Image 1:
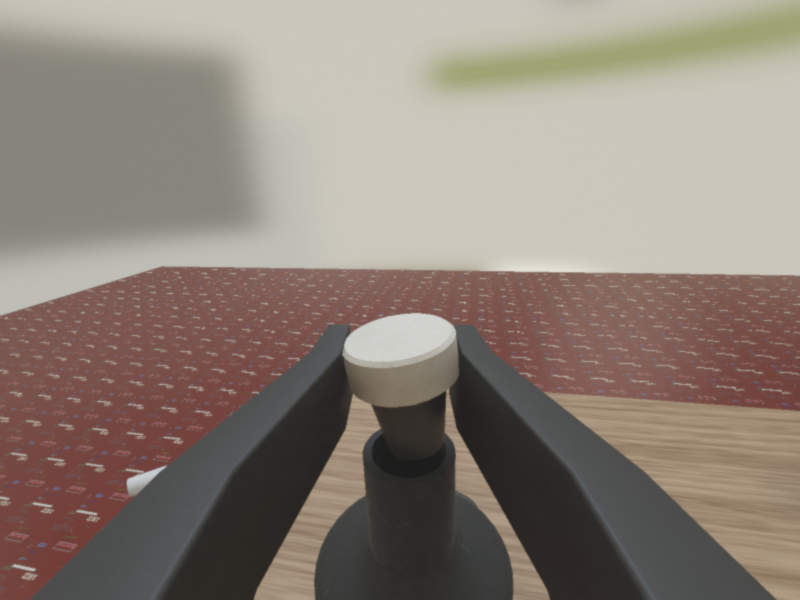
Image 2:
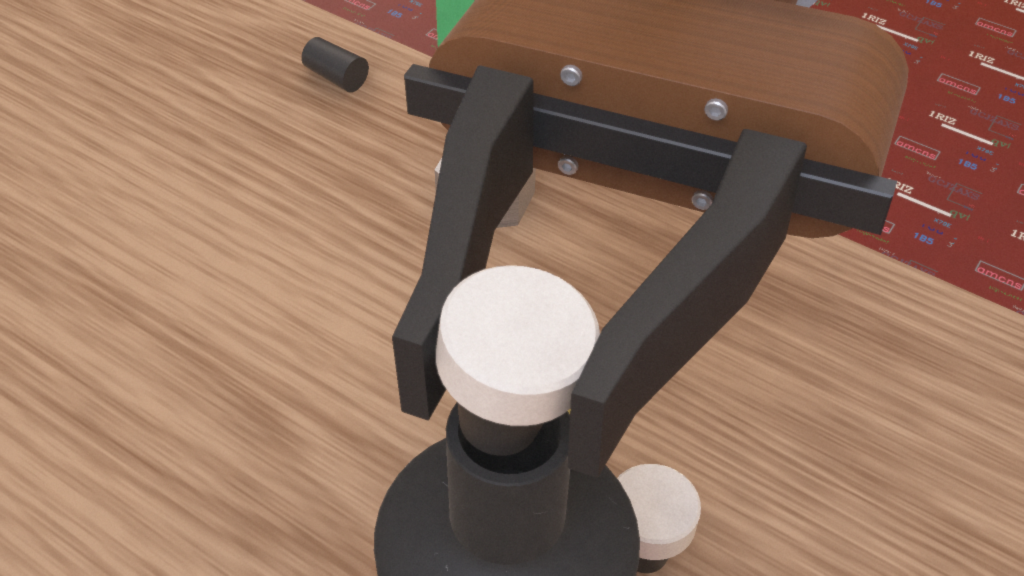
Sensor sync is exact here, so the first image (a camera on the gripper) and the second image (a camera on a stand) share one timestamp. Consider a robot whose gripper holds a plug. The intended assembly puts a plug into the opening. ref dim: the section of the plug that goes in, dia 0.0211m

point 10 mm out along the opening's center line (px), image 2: [510, 401]
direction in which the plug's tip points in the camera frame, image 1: [0.16, 0.93, 0.33]

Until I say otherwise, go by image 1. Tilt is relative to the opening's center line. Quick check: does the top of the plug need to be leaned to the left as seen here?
No.

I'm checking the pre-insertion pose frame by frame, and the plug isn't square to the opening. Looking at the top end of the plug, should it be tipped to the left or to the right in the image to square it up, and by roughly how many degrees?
To the right, about 7°
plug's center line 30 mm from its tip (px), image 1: [399, 345]
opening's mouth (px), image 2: [509, 429]
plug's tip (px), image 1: [416, 439]
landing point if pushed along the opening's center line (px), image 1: [416, 447]
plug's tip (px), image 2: [498, 420]

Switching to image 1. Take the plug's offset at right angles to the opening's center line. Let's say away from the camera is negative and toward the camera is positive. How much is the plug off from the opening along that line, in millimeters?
-0.7 mm

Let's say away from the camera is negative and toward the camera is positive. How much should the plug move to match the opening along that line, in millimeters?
+0.7 mm

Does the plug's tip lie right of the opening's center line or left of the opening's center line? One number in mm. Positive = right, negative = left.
+2.2
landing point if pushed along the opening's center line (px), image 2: [498, 428]
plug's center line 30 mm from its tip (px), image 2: [519, 333]

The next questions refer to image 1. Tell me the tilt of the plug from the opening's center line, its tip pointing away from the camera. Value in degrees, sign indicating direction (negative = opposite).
+1
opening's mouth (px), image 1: [408, 449]
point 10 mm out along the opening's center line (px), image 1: [407, 419]

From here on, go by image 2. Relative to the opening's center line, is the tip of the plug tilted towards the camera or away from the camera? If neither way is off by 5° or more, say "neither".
neither
